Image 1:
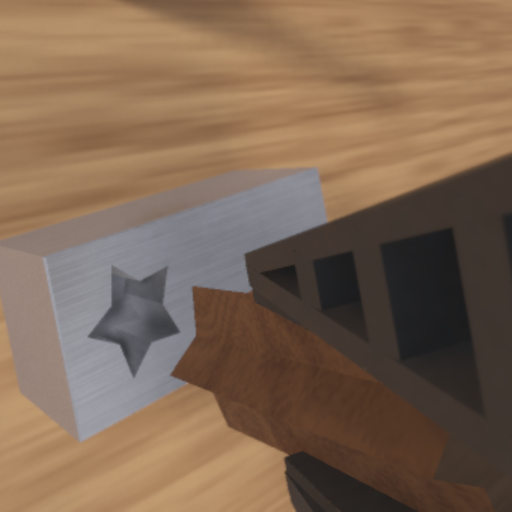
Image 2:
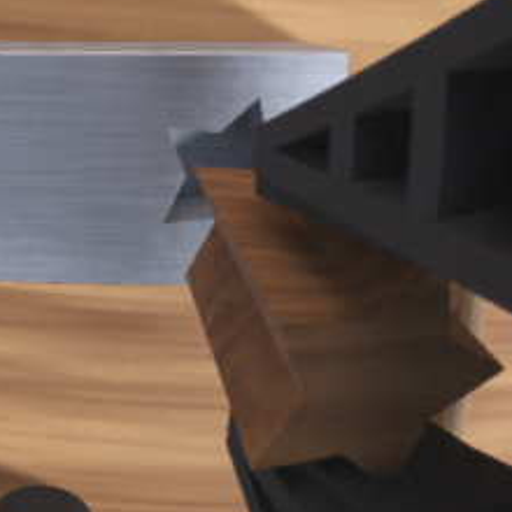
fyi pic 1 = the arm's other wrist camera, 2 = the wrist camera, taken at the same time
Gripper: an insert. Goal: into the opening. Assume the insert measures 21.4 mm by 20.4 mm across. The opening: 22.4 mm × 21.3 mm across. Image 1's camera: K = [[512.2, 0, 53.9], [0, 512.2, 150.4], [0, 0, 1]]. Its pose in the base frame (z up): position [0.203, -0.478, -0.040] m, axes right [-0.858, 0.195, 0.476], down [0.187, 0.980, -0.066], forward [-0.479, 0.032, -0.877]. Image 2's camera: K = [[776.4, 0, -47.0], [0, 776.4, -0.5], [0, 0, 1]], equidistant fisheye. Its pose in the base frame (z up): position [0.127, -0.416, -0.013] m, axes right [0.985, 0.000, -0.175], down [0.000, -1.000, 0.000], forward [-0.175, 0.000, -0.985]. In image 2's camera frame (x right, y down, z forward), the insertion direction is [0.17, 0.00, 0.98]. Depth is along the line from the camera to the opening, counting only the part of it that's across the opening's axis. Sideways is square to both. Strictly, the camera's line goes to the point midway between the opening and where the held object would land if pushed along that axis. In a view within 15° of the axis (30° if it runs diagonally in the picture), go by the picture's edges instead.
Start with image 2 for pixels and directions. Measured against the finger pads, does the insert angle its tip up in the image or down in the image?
Up

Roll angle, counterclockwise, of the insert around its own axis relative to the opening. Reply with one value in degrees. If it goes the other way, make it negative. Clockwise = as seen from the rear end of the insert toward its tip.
0

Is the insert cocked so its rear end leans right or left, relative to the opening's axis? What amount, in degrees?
Right, 3 deg

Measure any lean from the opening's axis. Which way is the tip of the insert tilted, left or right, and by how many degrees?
Left, 3 degrees

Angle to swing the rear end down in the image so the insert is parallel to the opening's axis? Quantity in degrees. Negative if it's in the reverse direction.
-6

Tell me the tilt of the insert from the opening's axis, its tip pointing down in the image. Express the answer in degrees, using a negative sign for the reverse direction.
-6
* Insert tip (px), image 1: (226, 347)
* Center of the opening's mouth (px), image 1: (137, 315)
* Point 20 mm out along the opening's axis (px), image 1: (215, 342)
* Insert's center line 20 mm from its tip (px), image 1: (347, 380)
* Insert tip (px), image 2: (267, 219)
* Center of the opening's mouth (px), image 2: (231, 175)
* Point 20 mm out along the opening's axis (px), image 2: (260, 213)
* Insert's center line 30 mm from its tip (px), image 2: (358, 354)
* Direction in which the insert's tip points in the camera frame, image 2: [0.12, -0.10, 0.99]
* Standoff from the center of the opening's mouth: 22.5 mm
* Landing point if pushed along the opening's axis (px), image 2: (232, 175)
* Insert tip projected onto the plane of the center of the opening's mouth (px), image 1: (136, 315)
